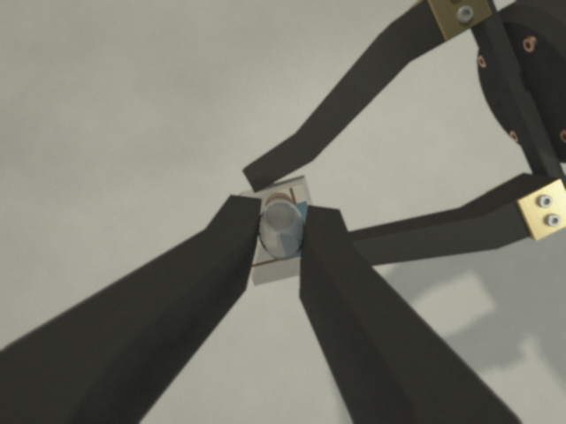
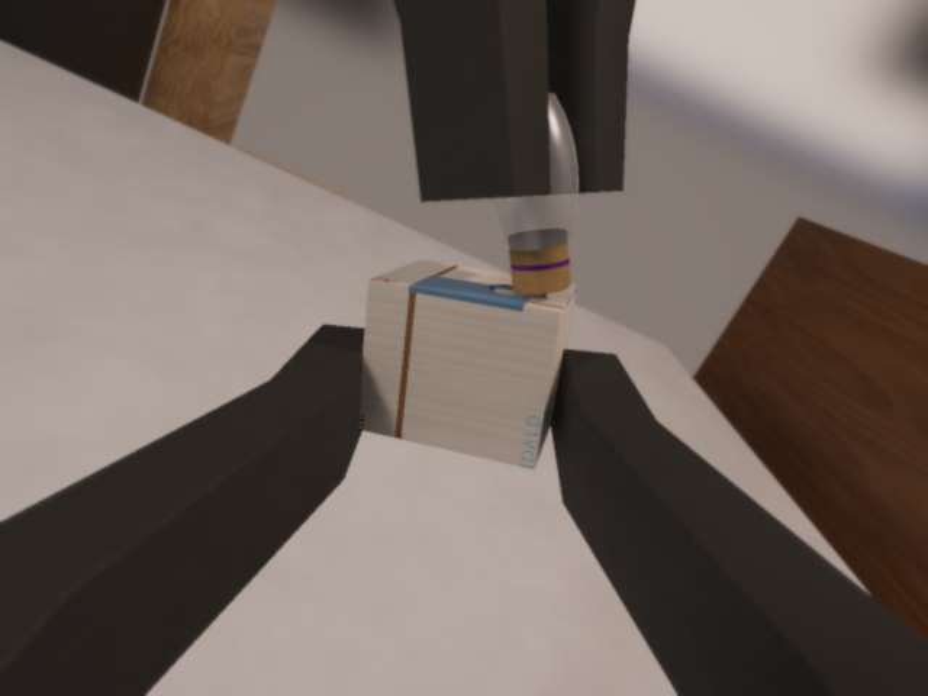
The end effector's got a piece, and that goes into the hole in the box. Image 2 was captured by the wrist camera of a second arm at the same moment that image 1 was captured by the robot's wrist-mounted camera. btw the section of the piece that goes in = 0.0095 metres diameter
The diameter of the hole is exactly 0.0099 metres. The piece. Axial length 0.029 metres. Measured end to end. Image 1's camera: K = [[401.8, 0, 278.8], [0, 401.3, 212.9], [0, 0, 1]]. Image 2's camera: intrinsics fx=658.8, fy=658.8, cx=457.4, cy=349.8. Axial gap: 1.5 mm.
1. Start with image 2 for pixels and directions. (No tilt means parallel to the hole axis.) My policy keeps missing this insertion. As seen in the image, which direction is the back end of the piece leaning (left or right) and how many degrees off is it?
Left, 13 degrees
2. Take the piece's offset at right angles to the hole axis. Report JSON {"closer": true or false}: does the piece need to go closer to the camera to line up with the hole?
{"closer": false}
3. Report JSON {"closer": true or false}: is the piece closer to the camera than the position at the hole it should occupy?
{"closer": true}
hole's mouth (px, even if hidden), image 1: [276, 217]
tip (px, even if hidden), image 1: [279, 205]
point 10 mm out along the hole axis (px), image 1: [273, 224]
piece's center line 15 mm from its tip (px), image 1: [280, 224]
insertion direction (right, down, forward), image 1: [0.10, -0.22, 0.97]
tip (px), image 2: [541, 288]
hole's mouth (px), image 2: [517, 290]
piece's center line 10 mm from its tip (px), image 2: [536, 226]
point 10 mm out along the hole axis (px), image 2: [526, 231]
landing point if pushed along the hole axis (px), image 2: [540, 297]
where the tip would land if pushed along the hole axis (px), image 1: [279, 204]
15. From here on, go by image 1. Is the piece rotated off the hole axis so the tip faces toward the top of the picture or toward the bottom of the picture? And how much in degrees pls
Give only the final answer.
11 degrees up
